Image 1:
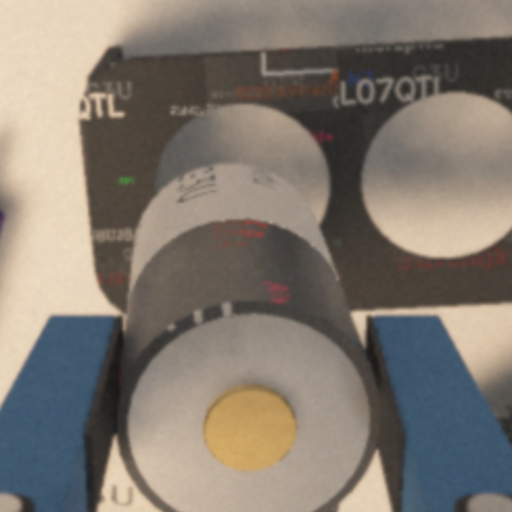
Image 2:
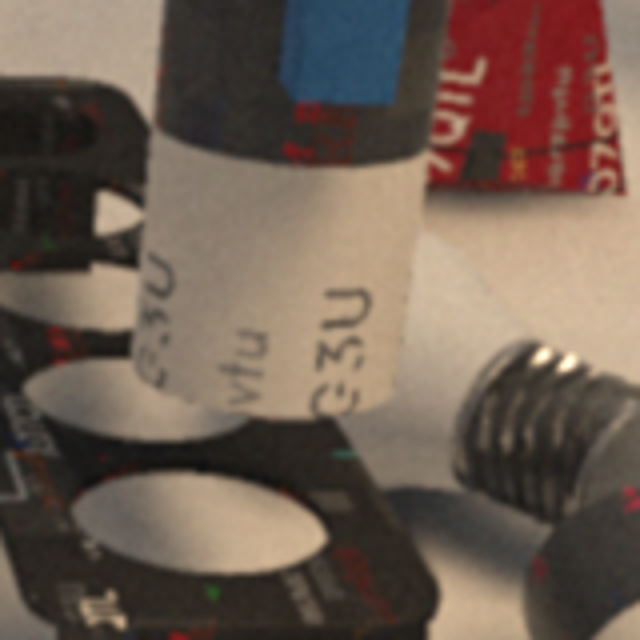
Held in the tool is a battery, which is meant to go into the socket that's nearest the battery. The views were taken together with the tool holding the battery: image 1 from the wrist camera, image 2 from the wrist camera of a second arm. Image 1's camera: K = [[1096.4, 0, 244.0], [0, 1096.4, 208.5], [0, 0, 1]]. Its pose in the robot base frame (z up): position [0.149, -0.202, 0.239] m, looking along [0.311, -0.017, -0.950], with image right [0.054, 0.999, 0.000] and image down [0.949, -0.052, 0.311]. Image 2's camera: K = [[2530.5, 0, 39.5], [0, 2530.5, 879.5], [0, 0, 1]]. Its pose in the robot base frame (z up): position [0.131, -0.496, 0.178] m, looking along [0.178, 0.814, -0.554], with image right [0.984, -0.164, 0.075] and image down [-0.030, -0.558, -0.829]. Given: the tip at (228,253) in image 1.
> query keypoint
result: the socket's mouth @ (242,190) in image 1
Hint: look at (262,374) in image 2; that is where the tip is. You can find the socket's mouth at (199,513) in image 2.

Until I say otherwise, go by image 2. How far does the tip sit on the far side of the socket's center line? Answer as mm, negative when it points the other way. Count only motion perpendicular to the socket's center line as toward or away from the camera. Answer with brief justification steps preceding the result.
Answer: Image 2: tip at (262,374), socket at (199,513)
Image 1: tip at (228,253), socket at (242,190)
Let g be the gap along the axis, d the offset away from image 2's camera, and s the offset to the right in image 2
s ≈ 5.7 mm
In image 2 it looks 17.9 mm out along the axis: 0.91 g + 0.42 d = 17.9
In image 1 it looks -2.4 mm across the axis (right is positive): 0.98 d - 0.22 s = -2.4
Solving: g = 20.2 mm, d = -1.2 mm
Answer: -1.2
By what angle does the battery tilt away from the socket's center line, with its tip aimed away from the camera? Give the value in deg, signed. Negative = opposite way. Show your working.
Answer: Tip at (262,374)
30 mm back along its center line: (291,131)
If it were straight, that would be at (294,135)
The difference has a component of 4.2 px away from the camera
At about 2.54 px/mm, that's 4.2 / 2.54 = 1.7 mm
Its rear end leans asin(1.7 / 30) = 3° that way, so its tip points toward the camera
Answer: -3
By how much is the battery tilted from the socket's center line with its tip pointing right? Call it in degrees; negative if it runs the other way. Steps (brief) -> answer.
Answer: Tip at (262,374)
30 mm back along its center line: (291,131)
If it were straight, that would be at (294,135)
The difference has a component of 3.7 px left
At about 8.47 px/mm, that's 3.7 / 8.47 = 0.4 mm
Its rear end leans asin(0.4 / 30) = 1° that way, so its tip points right
Answer: 1
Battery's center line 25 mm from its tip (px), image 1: (235,309)
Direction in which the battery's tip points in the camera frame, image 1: [-0.06, -0.31, 0.95]
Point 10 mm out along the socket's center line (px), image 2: (208,442)
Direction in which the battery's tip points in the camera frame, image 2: [-0.07, 0.86, 0.51]
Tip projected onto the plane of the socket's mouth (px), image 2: (243,522)
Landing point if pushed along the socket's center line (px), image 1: (229,216)
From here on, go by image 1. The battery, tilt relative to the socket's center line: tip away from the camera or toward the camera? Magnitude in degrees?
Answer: 0°
